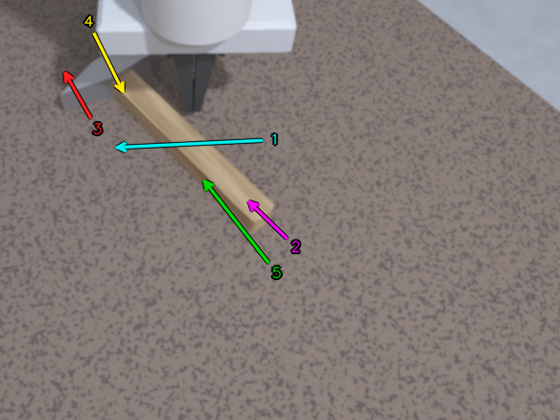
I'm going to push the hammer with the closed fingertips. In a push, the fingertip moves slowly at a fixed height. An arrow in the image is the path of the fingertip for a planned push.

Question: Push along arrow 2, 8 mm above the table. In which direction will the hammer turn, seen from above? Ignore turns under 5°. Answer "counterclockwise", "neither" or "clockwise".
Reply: neither
